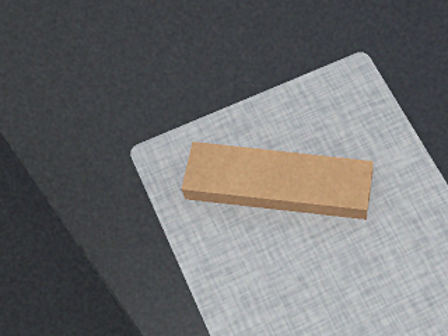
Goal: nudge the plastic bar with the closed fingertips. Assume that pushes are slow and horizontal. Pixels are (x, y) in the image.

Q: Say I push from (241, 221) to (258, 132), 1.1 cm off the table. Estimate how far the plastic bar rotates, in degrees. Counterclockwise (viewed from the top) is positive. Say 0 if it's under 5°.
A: -52

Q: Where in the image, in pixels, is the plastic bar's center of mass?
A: (278, 180)

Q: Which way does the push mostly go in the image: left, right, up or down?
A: up
